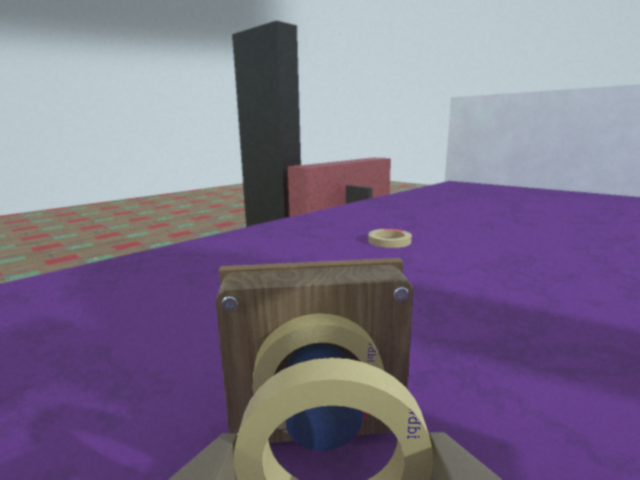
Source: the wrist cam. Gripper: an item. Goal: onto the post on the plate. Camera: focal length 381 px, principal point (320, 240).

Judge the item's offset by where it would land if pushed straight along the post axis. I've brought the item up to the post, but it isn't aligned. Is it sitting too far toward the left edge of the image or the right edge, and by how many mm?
The right edge, 1.5 mm
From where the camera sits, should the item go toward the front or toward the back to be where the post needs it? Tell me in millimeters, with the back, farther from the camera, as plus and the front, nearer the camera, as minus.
+11.4 mm
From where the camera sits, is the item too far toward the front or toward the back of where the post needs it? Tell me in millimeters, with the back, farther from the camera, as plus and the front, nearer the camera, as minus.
-11.4 mm
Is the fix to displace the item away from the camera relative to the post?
Yes
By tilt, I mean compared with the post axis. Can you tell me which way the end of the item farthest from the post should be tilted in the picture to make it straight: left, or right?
Right
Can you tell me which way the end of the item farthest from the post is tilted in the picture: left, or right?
Left
